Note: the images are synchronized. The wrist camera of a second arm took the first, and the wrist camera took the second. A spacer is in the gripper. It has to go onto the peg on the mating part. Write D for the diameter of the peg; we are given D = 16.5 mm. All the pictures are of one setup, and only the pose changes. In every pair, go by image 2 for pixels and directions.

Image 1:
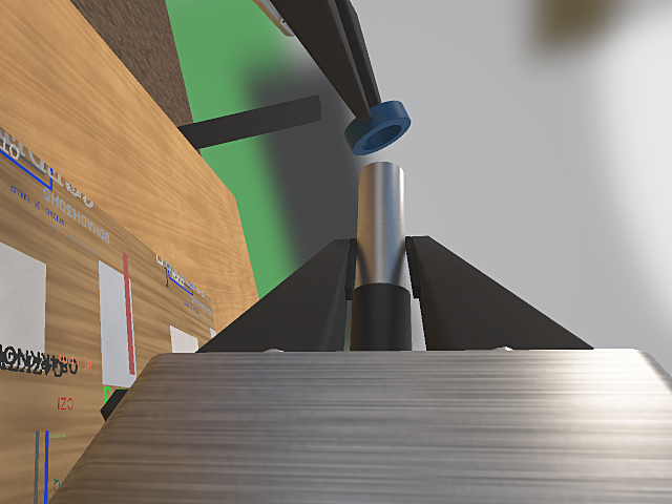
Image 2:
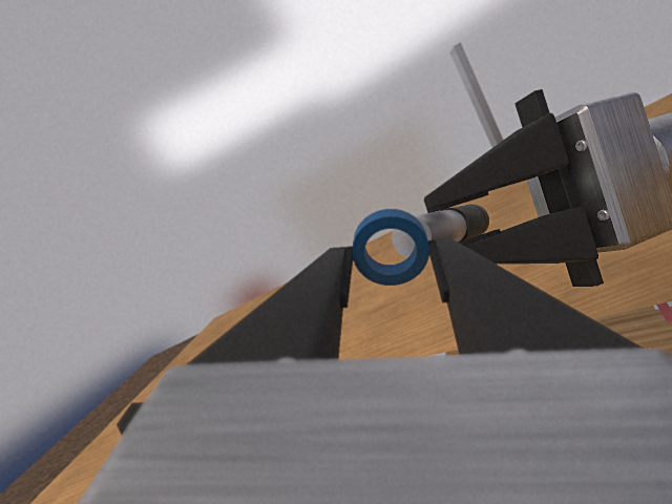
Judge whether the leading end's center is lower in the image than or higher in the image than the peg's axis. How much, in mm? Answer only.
Higher, 0.1 mm

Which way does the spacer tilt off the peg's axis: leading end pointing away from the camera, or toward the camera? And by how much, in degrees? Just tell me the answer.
Away, 22 deg

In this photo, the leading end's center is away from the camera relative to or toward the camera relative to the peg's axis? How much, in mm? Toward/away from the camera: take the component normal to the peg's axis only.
Away, 0.1 mm
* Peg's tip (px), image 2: (411, 237)
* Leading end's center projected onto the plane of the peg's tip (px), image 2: (410, 237)
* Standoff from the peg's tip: 18.3 mm

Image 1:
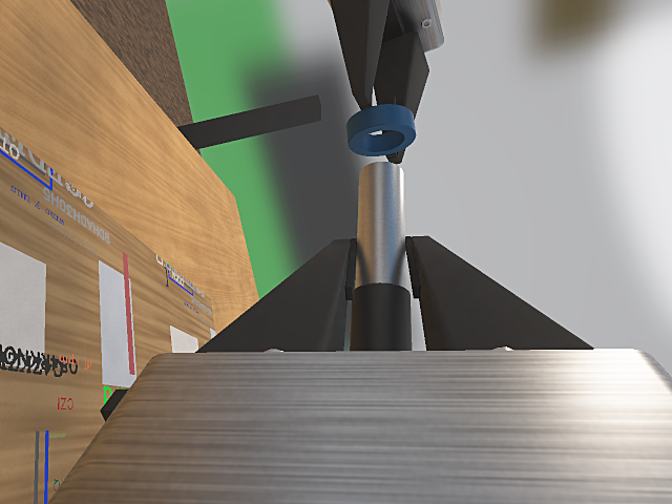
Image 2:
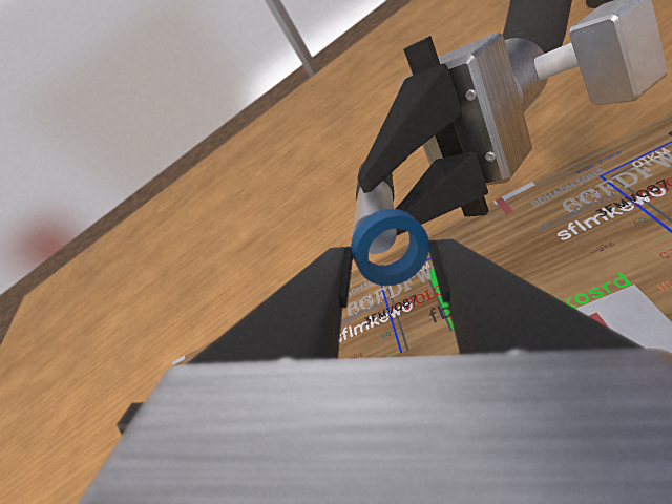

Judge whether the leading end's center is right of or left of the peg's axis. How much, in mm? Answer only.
Right, 4.1 mm

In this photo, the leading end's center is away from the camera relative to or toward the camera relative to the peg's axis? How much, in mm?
Toward, 1.9 mm
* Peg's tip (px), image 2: (374, 234)
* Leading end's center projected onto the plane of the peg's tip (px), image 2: (385, 229)
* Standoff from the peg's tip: 12.2 mm

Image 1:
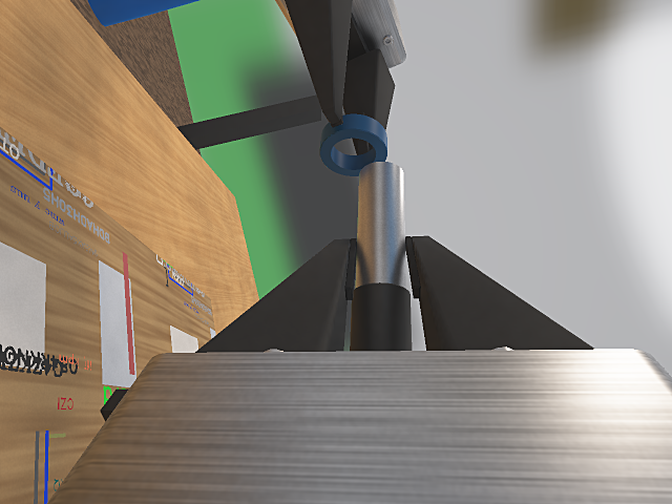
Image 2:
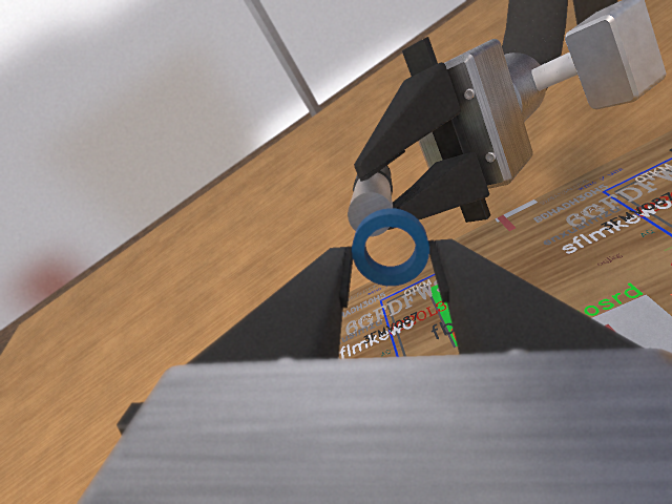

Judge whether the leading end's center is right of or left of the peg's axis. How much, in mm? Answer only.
Right, 7.0 mm

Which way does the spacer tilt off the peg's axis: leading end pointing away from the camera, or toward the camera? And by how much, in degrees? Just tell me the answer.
Toward, 2 deg

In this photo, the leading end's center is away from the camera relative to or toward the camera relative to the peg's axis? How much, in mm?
Away, 8.4 mm
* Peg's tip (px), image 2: (370, 214)
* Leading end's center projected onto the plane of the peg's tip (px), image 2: (389, 237)
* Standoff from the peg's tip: 7.6 mm

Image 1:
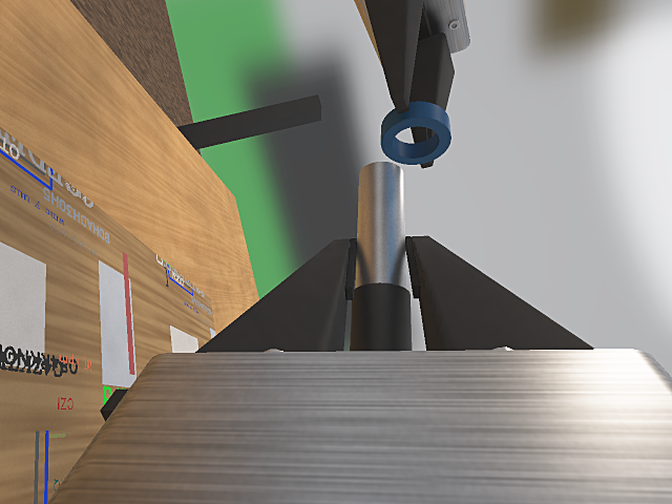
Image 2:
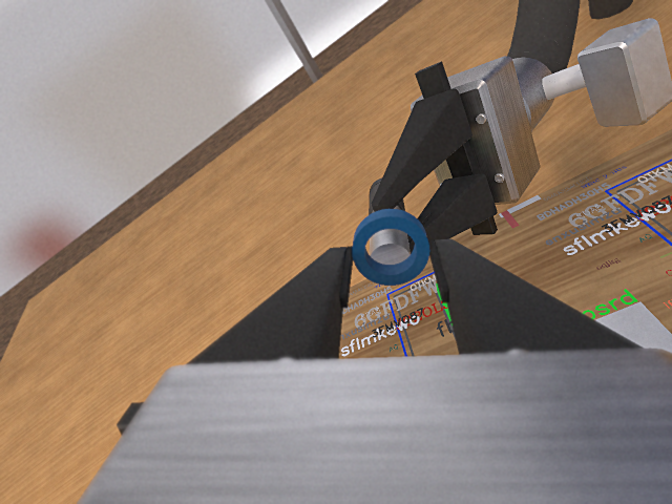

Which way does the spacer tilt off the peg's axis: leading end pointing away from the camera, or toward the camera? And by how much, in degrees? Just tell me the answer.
0 deg

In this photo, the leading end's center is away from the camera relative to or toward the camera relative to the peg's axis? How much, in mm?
Toward, 13.5 mm
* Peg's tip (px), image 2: (390, 262)
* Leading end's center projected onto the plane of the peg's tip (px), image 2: (388, 230)
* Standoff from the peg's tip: 10.7 mm

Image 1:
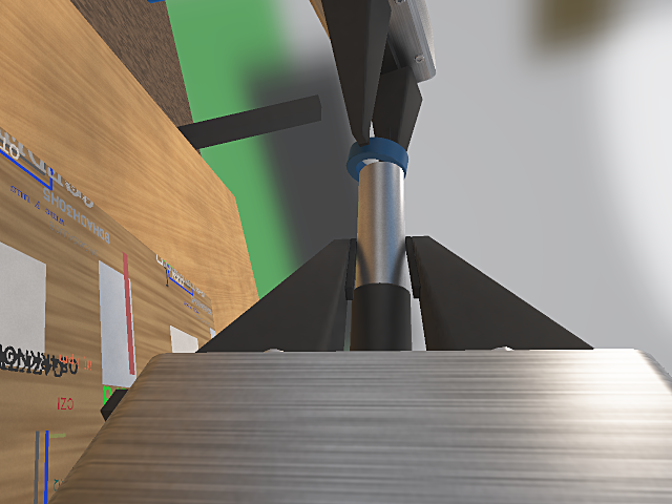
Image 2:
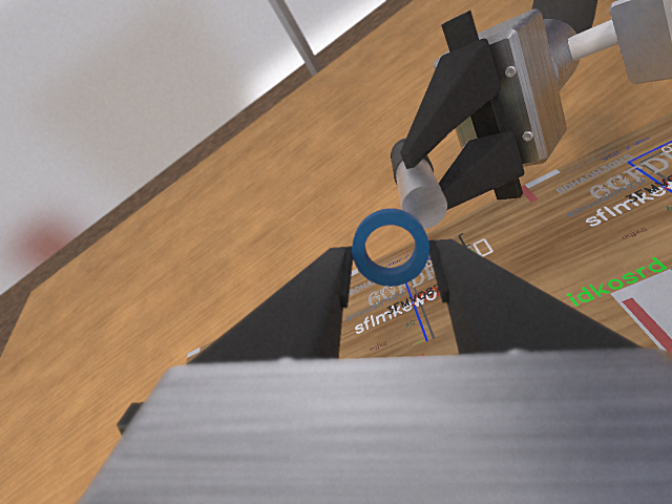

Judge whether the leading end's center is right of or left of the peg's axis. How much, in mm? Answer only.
Left, 14.2 mm

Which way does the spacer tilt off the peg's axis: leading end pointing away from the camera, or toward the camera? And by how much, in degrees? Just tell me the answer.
Away, 10 deg

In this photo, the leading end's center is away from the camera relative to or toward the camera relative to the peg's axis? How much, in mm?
Away, 5.7 mm
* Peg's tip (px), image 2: (424, 208)
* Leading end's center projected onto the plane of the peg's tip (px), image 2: (388, 229)
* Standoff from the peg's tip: 13.6 mm
